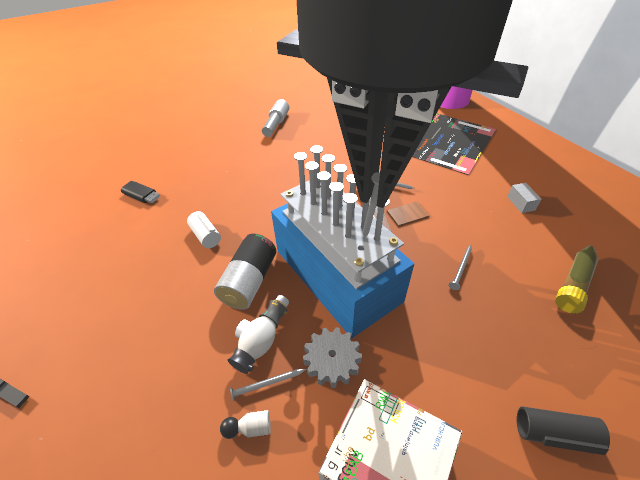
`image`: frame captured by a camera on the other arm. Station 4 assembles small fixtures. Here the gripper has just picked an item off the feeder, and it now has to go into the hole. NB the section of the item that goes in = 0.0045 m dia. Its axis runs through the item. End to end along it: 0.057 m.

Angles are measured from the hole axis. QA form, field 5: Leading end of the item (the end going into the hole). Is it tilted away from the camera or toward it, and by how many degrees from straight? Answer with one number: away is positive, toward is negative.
3°
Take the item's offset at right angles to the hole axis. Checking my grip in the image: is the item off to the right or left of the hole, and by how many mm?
Right, 1 mm
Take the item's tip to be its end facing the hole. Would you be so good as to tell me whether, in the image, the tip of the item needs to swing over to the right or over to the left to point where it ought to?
It needs to swing 6° over to the right.
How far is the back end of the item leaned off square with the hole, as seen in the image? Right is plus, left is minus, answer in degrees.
6°
